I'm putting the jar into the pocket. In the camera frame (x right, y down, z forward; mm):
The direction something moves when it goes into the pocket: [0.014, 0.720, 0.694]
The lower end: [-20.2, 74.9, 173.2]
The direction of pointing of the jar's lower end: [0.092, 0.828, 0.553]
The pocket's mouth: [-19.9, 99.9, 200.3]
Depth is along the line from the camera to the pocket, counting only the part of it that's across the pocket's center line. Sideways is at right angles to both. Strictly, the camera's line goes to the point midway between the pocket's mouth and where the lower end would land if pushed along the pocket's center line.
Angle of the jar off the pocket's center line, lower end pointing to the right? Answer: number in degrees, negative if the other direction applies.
1
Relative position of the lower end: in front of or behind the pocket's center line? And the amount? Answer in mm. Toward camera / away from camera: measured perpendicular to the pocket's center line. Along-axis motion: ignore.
In front, 2 mm
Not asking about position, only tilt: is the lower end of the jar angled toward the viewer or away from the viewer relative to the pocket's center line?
Toward
